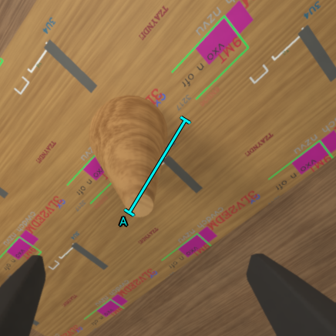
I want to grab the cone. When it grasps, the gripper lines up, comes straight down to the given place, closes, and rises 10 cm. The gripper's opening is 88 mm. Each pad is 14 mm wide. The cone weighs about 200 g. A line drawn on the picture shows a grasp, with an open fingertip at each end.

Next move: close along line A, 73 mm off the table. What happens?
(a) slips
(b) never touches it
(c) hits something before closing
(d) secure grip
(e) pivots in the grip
a
